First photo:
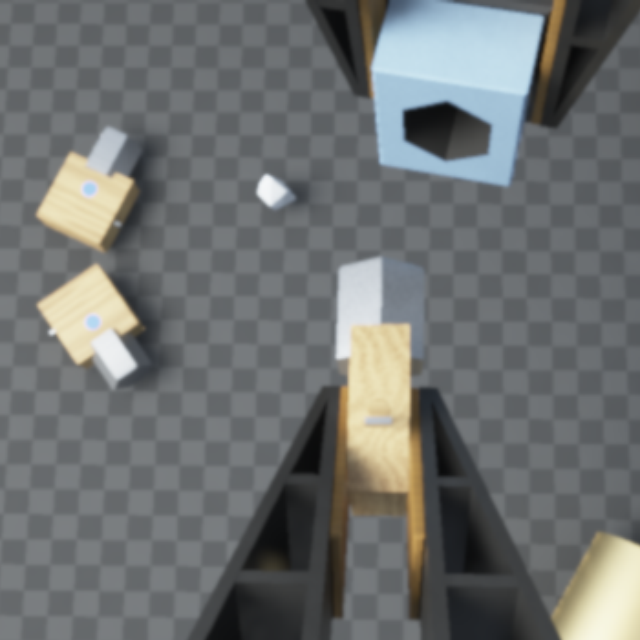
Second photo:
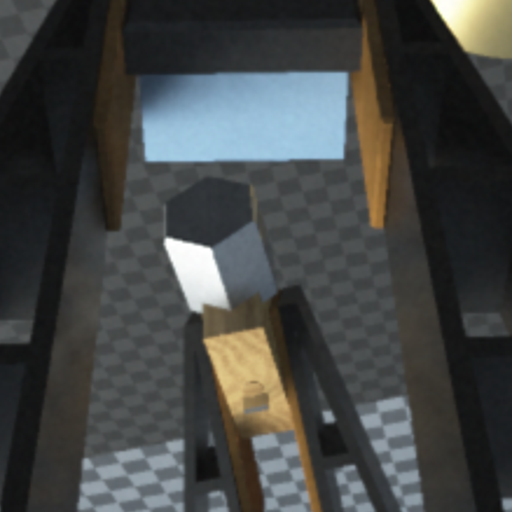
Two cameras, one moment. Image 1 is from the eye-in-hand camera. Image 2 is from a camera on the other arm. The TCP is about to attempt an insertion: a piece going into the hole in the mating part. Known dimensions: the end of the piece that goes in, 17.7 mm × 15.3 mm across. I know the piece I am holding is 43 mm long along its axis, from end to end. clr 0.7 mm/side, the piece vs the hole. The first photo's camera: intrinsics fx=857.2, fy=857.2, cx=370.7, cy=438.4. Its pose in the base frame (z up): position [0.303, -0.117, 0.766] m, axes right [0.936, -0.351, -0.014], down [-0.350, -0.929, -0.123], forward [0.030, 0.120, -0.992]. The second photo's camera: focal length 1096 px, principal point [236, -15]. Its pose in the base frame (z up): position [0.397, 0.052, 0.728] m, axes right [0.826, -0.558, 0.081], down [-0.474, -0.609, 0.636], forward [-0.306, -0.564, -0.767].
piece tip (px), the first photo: [381, 276]
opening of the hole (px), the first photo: [446, 132]
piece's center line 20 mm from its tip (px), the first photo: [380, 379]
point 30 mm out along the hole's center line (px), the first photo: [411, 277]
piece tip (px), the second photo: [208, 211]
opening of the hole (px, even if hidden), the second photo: [243, 94]
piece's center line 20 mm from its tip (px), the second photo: [235, 289]
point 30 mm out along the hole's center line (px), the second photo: [245, 238]
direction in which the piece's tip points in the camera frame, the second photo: [-0.22, -0.81, -0.55]
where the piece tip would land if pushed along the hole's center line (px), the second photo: [202, 74]
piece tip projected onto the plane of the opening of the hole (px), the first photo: [414, 143]
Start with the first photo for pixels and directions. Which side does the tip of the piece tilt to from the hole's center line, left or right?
left
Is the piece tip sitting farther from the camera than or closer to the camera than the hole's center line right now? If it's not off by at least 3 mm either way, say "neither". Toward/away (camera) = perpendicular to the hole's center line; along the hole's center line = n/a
farther
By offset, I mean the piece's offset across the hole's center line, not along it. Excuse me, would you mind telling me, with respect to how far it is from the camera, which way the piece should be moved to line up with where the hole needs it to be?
Nearer the camera
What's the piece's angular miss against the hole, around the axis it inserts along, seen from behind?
3 degrees clockwise
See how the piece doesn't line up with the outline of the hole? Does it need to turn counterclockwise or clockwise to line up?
counterclockwise
